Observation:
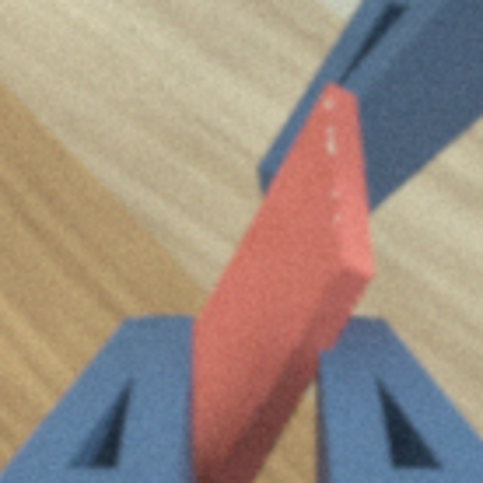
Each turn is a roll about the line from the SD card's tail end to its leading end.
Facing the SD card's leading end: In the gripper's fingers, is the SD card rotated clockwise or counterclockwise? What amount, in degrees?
Counterclockwise, 27°
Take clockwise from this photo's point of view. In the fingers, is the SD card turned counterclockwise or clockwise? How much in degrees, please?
Clockwise, 27°
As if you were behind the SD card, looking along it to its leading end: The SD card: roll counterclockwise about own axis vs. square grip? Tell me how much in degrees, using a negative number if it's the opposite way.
-27
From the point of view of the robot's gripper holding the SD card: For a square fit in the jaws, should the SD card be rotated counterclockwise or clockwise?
Counterclockwise
